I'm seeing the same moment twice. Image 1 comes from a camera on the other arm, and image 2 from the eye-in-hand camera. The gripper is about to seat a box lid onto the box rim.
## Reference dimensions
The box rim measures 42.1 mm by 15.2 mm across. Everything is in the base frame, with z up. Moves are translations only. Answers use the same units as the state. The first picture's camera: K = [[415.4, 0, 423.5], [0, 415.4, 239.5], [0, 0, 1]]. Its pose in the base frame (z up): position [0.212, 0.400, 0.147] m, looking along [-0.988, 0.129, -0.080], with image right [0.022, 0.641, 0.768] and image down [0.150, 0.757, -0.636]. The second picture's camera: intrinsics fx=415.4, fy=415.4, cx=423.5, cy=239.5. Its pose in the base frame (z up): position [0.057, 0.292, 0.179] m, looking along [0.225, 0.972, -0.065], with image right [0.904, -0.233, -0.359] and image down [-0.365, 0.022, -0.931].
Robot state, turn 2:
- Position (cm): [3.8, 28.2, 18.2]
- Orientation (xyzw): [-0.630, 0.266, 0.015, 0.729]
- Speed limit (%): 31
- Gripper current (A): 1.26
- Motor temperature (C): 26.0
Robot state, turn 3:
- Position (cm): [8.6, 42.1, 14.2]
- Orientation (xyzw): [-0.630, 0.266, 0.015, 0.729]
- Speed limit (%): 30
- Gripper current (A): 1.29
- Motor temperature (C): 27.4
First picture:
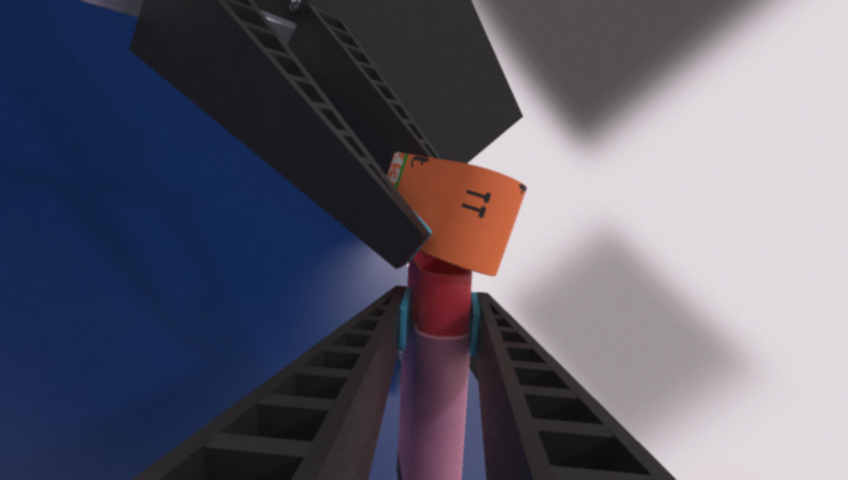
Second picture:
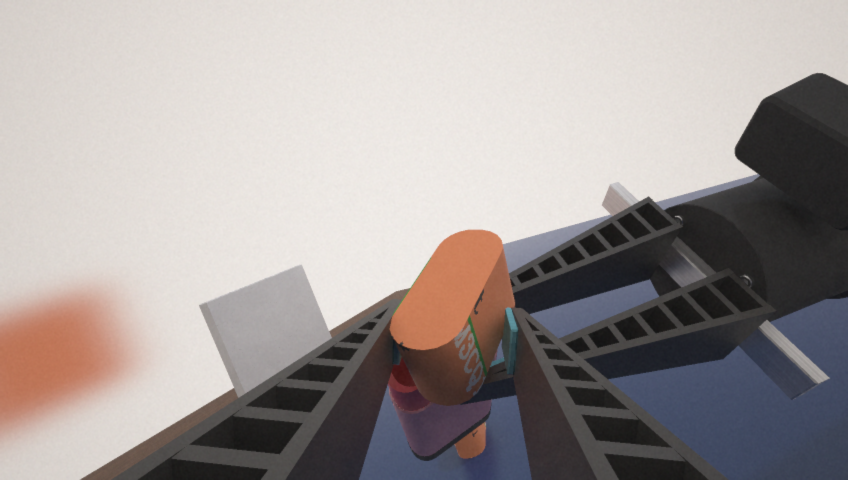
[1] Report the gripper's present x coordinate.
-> 8.6
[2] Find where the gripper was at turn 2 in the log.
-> [3.8, 28.2, 18.2]
